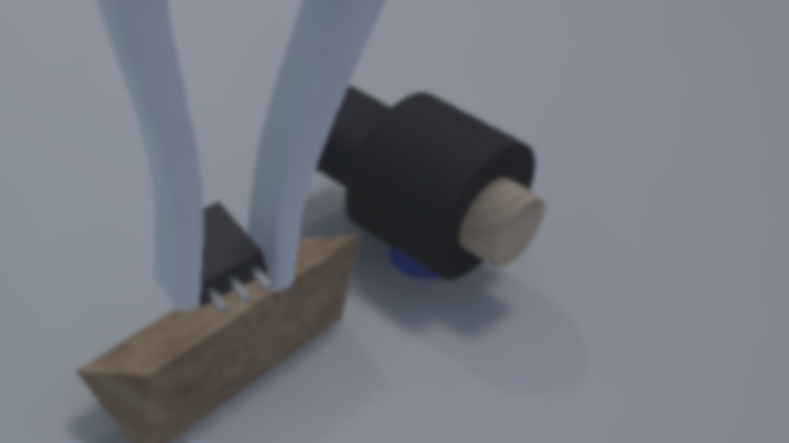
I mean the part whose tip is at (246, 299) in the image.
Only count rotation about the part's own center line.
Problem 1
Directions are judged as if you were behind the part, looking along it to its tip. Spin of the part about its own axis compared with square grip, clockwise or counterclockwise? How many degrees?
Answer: 18.4° clockwise
